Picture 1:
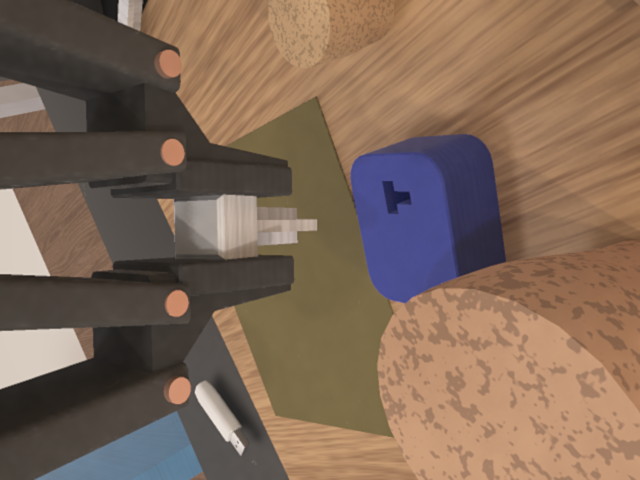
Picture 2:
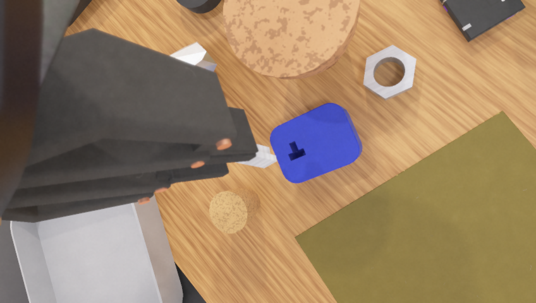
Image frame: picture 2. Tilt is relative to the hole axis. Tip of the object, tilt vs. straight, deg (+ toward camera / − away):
23°

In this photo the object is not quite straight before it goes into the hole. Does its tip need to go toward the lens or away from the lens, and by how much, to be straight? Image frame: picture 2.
Away from the lens, 23°

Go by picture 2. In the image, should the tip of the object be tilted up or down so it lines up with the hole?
up

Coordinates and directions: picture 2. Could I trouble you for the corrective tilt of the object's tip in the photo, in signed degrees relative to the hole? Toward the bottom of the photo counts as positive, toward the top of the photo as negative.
-19°

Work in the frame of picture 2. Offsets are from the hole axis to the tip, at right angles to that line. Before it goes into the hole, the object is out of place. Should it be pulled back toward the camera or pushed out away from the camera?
Pulled back

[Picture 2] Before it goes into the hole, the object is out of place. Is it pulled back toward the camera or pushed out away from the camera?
Pushed out

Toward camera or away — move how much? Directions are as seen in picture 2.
3 mm toward the camera.
